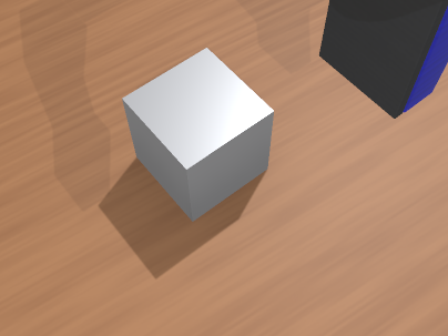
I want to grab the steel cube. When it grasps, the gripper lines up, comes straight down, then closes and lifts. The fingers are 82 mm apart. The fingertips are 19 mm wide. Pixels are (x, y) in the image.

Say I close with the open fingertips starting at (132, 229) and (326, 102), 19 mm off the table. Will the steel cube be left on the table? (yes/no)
no
